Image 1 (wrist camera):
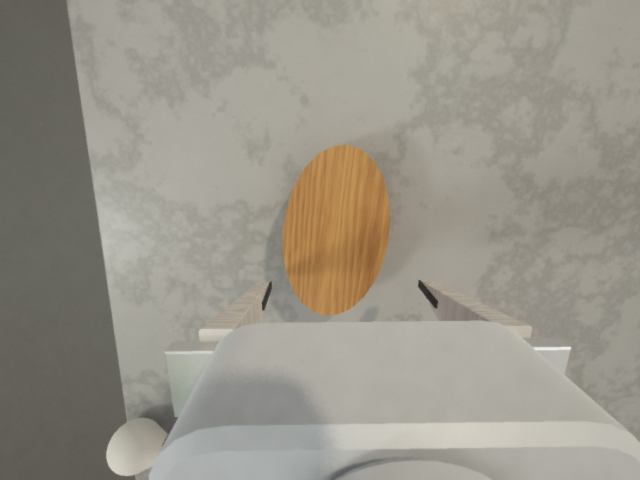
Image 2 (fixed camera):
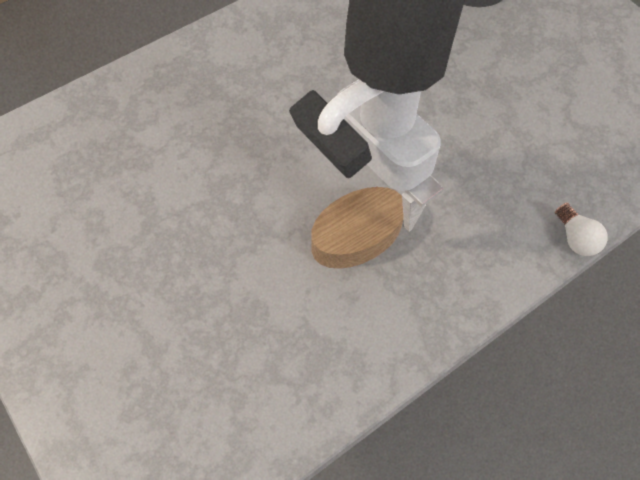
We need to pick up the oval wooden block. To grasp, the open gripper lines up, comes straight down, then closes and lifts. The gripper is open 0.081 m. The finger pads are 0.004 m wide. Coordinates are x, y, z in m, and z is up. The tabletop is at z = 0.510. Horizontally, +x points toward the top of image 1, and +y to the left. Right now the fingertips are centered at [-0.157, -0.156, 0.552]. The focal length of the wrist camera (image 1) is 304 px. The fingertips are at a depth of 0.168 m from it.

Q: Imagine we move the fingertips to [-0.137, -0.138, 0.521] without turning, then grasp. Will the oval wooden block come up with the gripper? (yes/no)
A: no

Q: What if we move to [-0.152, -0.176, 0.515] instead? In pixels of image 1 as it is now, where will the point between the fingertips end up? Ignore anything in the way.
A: [370, 254]

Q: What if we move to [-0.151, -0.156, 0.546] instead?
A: [344, 269]
